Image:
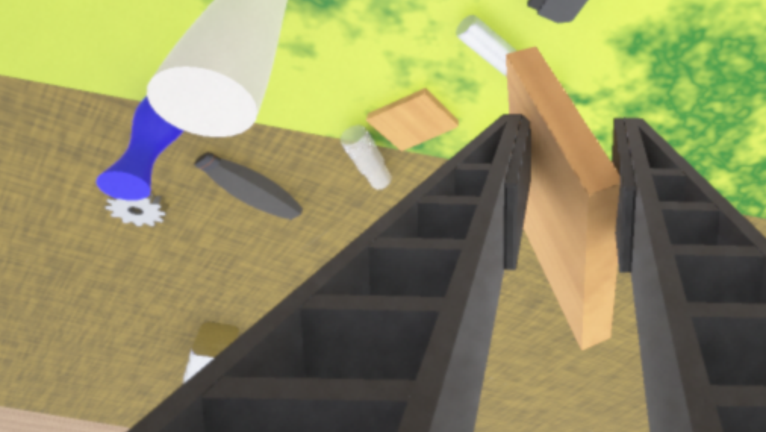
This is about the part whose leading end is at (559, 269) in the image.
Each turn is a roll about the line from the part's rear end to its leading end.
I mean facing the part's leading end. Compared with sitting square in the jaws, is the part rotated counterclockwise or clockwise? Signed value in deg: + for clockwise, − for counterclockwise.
26

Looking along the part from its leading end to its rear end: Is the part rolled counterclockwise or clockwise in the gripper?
Clockwise

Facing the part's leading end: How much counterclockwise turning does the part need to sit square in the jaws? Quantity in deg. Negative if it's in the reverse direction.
26

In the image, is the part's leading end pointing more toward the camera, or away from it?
Away
